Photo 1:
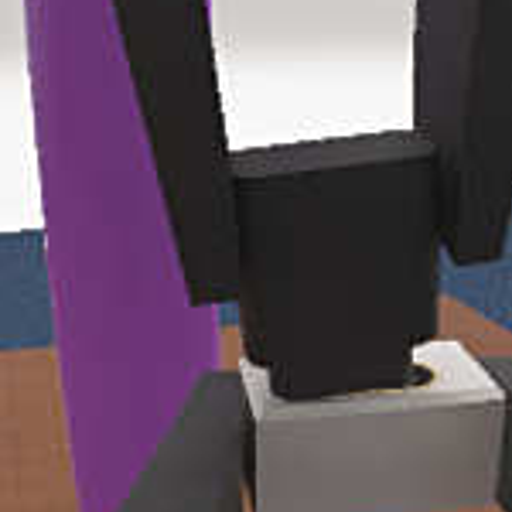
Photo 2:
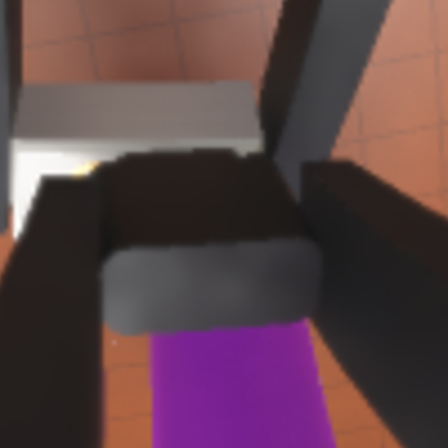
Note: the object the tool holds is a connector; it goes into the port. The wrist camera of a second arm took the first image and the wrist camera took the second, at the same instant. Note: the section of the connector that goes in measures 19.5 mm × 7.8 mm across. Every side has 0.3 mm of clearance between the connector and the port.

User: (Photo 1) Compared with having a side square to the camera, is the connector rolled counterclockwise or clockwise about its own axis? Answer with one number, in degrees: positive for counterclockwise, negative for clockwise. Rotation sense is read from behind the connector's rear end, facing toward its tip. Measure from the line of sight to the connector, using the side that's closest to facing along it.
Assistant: 11.5
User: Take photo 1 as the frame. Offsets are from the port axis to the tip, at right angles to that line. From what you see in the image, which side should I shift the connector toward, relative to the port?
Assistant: The right
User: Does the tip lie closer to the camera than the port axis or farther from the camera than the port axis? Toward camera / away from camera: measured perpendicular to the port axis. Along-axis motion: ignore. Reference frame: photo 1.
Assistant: Closer
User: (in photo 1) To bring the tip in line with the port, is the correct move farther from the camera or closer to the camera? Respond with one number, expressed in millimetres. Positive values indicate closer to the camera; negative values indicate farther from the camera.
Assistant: -5
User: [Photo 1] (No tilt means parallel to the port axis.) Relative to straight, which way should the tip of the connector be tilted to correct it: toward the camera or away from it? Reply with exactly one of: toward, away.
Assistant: toward
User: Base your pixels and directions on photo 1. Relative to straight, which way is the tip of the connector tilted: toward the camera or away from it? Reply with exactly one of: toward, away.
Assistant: away
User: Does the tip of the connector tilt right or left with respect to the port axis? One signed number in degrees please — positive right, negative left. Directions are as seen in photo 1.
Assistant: 3.3
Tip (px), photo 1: x=341, y=379
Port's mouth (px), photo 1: x=365, y=378
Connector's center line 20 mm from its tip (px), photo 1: x=334, y=245
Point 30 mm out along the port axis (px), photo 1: x=371, y=168
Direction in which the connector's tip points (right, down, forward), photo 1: [0.09, 0.94, 0.33]
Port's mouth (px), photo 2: x=143, y=193
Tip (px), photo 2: x=176, y=175
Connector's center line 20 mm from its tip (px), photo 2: x=197, y=239
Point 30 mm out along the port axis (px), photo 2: x=143, y=328
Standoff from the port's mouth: 2 mm
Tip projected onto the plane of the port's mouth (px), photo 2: x=176, y=166
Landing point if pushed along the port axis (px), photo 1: x=340, y=394
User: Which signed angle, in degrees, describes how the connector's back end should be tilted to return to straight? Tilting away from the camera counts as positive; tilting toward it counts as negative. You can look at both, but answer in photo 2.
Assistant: +8.3°
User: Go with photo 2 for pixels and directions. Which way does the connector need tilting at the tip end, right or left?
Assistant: Right
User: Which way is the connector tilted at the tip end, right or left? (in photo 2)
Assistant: Left
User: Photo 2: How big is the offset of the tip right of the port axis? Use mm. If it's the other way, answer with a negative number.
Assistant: 5
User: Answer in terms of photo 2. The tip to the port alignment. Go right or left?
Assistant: Left
